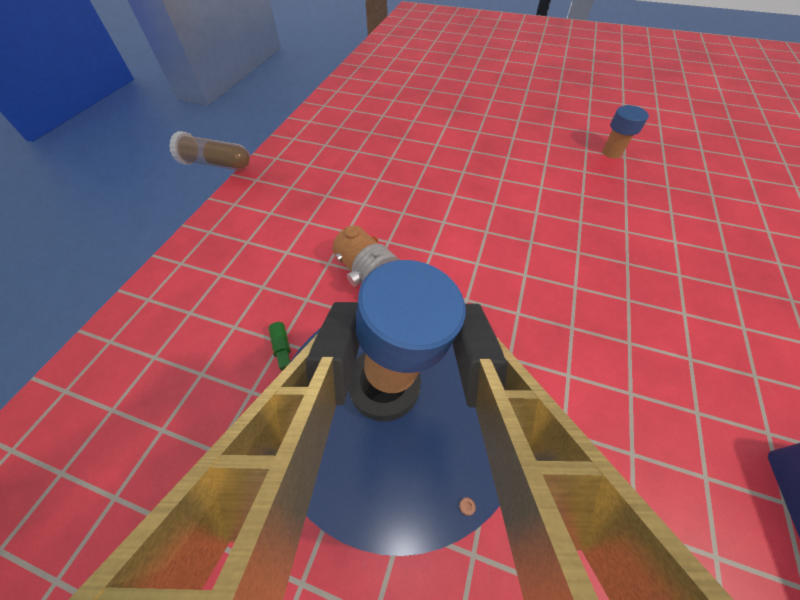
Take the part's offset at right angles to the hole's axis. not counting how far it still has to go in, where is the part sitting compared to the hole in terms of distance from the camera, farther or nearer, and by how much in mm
nearer, 8 mm
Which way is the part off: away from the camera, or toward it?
toward
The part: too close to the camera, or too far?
Too close
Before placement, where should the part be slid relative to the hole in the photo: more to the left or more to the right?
It should be slid more to the left.
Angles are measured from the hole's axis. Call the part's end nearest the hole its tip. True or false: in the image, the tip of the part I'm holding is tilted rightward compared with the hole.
False
